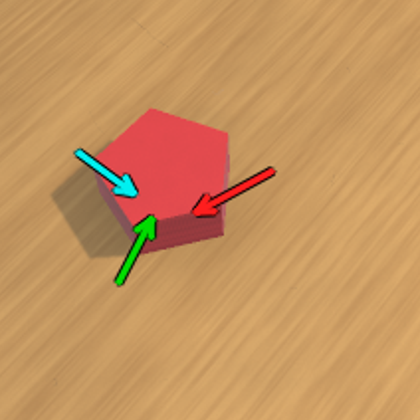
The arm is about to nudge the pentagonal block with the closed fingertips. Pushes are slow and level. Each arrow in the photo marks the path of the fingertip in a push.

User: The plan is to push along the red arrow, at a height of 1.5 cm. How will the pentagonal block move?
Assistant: It slides, and turns clockwise by about 35° (seen from above).
